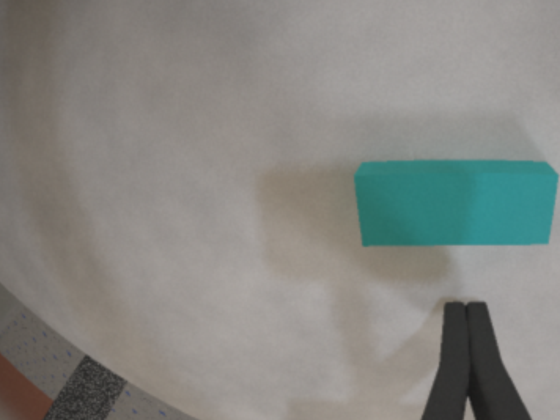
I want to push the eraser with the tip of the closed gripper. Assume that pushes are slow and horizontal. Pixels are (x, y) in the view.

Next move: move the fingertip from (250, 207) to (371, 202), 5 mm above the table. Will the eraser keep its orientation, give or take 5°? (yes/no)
yes

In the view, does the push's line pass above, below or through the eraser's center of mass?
Through it

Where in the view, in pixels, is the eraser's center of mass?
(456, 202)

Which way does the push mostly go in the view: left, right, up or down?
right
